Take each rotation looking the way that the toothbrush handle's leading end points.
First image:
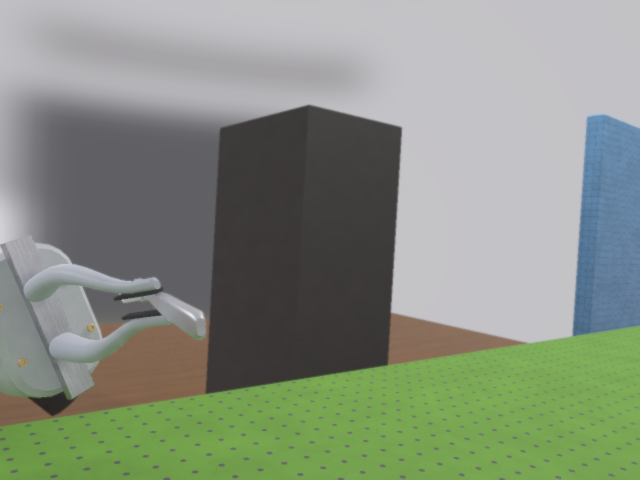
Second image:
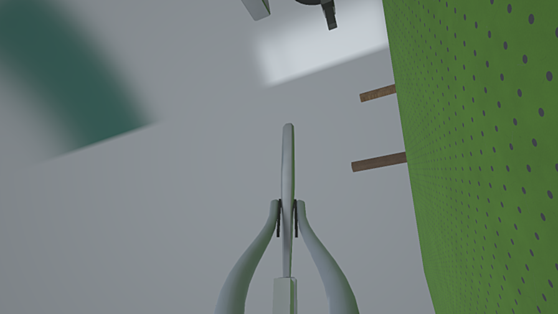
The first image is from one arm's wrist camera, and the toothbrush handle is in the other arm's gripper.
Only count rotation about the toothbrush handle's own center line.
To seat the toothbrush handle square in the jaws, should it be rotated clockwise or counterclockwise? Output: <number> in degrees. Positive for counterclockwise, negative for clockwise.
-14
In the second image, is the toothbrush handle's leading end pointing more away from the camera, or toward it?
Away
